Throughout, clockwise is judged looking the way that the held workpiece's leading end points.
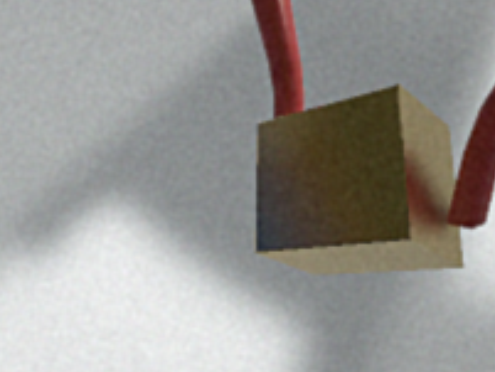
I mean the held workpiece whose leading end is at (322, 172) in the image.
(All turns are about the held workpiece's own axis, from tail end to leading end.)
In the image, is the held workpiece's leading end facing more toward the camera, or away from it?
Toward

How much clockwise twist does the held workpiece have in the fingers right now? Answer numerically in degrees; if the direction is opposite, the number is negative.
18

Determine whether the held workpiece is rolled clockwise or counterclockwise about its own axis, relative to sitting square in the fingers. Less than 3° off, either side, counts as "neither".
Clockwise
